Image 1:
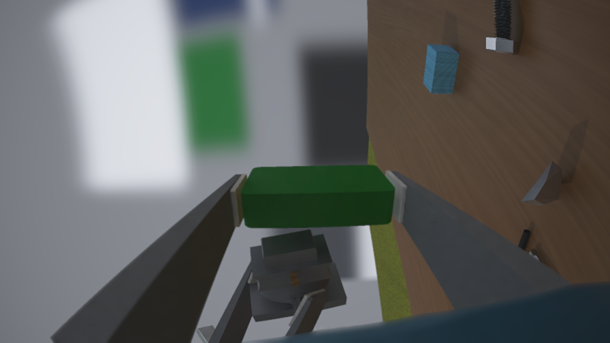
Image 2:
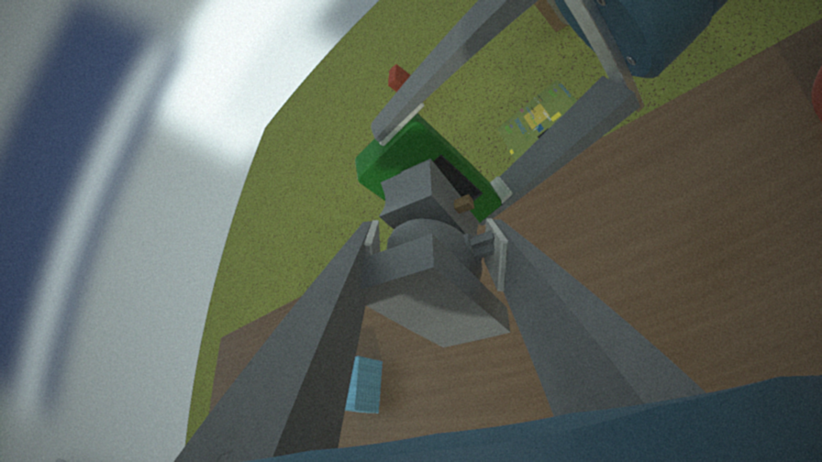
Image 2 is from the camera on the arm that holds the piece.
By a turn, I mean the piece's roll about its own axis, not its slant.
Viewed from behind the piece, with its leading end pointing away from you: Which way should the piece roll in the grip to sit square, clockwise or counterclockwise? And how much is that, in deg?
31 deg clockwise
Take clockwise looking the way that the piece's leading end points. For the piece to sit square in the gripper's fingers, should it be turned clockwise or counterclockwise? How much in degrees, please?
31 deg clockwise
